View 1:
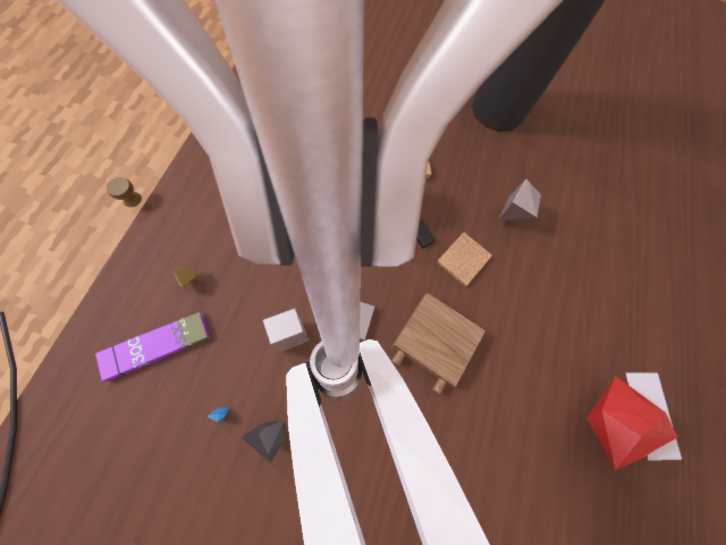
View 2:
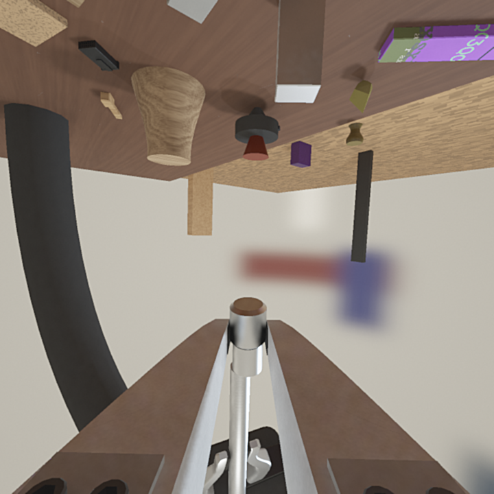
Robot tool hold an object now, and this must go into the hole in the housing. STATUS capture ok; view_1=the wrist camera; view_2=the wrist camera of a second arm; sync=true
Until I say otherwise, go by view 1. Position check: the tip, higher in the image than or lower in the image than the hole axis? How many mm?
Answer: 3.0 mm higher
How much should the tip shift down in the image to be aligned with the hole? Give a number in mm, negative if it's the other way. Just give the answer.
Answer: 3.0
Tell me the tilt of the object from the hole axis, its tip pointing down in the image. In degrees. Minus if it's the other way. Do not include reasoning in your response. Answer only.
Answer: 2.7
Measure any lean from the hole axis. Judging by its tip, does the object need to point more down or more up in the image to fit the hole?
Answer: up
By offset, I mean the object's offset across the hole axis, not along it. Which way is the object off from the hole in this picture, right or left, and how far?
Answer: Right, 2.9 mm
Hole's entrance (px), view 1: (333, 360)
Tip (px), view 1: (342, 350)
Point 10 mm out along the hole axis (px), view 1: (331, 353)
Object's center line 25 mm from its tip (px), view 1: (338, 323)
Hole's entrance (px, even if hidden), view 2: (247, 366)
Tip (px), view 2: (240, 366)
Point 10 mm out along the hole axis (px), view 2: (246, 382)
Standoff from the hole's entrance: 1.1 mm
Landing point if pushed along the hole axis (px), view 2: (240, 364)
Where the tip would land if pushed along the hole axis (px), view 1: (342, 351)
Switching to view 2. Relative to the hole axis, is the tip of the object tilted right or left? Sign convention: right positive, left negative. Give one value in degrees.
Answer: 0.9
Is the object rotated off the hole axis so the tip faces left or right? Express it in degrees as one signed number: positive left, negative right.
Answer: -0.9
